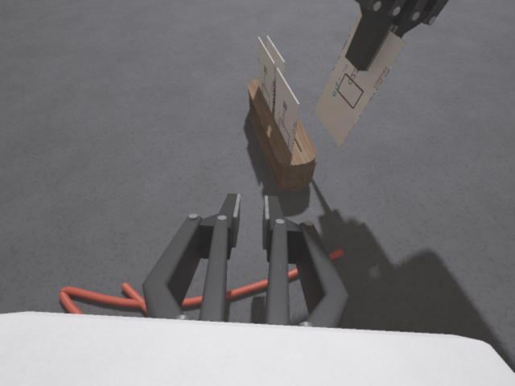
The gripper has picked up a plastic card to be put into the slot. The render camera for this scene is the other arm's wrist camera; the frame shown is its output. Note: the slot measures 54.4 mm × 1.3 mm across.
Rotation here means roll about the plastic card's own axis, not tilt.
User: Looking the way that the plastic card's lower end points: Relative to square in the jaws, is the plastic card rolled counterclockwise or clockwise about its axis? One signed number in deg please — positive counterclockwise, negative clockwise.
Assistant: +3
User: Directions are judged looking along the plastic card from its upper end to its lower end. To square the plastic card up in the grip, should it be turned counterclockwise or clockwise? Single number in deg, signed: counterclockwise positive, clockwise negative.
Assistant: -3
